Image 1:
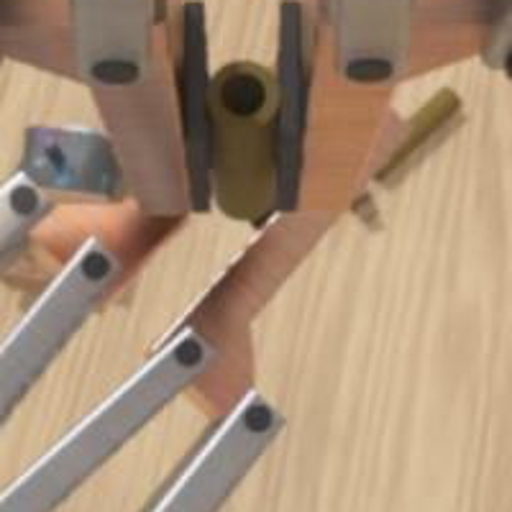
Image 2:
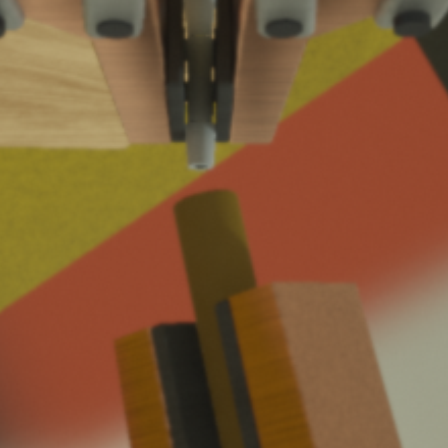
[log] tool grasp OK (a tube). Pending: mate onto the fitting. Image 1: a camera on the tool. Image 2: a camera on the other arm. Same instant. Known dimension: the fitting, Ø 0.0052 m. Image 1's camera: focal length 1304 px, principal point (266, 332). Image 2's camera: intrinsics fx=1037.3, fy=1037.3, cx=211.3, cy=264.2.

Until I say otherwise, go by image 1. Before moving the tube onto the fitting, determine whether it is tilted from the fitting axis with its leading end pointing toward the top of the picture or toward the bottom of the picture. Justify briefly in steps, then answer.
Leading end at (243, 193)
30 mm back along its center line: (243, 116)
If it were straight, that would be at (287, 137)
The difference has a component of 20.3 px toward the top of the picture
At about 7.8 px/mm, that's 20.3 / 7.8 = 2.6 mm
Its back end leans asin(2.6 / 30) = 5° that way, so its leading end points toward the bottom of the picture
Answer: Down

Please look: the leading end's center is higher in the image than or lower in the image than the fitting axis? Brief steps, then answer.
Leading end at (243, 193), fitting at (353, 86)
Gap along the axis ≈ 12.0 mm
Pushed straight on, it lands at (229, 211)
Its miss has a component of 131.8 px toward the bottom of the picture
Scale that way ≈ 6.14 px/mm
Offset = 131.8 / 6.14 = 21.5 mm
Answer: Lower

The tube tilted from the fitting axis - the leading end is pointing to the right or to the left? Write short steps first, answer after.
Leading end at (243, 193)
30 mm back along its center line: (243, 116)
If it were straight, that would be at (287, 137)
The difference has a component of 43.6 px to the left
At about 7.89 px/mm, that's 43.6 / 7.89 = 5.5 mm
Its back end leans asin(5.5 / 30) = 11° that way, so its leading end points to the right
Answer: Right

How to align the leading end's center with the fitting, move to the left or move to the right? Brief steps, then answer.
Leading end at (243, 193), fitting at (353, 86)
Gap along the axis ≈ 12.0 mm
Pushed straight on, it lands at (229, 211)
Its miss has a component of 123.8 px to the left
Scale that way ≈ 6.17 px/mm
Offset = 123.8 / 6.17 = 20.1 mm
Answer: Right
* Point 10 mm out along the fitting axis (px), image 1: (370, 66)
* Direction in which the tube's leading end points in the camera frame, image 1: [-0.01, 0.22, 0.98]
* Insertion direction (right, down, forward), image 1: [-0.20, 0.13, 0.97]
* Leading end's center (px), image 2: (204, 199)
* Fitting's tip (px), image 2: (200, 166)
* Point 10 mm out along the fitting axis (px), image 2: (200, 227)
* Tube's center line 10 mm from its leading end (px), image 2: (219, 271)
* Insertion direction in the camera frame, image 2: [-0.01, -0.99, 0.15]
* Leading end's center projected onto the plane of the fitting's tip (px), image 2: (203, 113)

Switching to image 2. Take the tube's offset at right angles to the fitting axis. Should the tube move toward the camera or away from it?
away

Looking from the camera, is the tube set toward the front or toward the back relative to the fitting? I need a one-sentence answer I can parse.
It is set toward the front.

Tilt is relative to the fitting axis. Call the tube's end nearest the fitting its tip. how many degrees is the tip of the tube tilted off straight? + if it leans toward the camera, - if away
-3°

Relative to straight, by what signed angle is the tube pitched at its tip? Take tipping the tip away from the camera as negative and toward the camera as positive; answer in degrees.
-3°
